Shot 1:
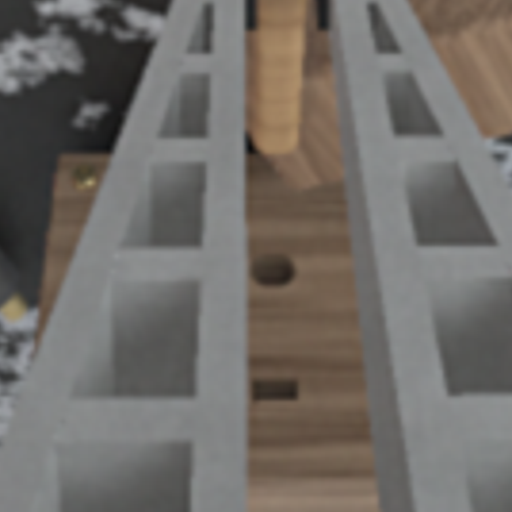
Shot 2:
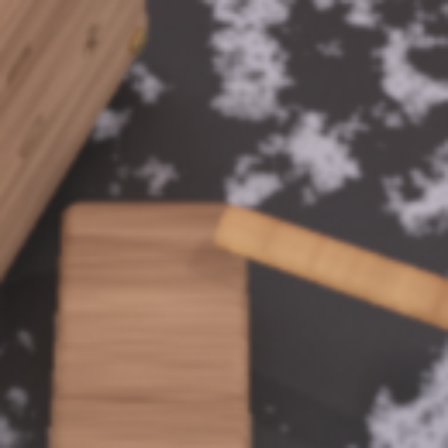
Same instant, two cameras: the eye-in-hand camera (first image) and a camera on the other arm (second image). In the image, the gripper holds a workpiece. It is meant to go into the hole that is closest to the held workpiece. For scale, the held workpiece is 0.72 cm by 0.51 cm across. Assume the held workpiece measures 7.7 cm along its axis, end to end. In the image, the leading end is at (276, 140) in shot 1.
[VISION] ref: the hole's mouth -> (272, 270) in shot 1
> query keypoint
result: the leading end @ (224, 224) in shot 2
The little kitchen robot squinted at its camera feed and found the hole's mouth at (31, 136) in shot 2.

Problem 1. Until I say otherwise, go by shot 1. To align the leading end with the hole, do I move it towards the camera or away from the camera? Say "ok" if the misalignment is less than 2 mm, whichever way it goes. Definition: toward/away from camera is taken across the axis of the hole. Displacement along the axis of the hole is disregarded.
Towards

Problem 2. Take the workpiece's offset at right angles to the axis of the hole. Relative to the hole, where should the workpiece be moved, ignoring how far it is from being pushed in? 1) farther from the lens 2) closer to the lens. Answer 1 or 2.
2

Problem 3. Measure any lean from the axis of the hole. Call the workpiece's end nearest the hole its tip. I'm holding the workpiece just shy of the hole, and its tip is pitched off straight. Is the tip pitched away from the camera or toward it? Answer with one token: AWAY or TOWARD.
AWAY

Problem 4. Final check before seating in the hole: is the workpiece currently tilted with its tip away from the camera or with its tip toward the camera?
It is tilted with its tip 5° away from the camera.
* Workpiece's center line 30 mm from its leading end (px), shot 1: (279, 35)
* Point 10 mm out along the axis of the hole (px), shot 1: (273, 239)
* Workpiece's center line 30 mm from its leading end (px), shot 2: (401, 287)
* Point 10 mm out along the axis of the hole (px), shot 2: (85, 158)
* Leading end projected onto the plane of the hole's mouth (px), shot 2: (32, 145)
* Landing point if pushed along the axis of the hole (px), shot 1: (272, 254)

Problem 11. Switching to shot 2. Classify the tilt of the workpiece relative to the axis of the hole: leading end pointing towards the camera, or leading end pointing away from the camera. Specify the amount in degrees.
Away, 5 degrees

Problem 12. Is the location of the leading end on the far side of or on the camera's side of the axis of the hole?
Far side

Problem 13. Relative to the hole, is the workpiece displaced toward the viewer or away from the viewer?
Away from the viewer
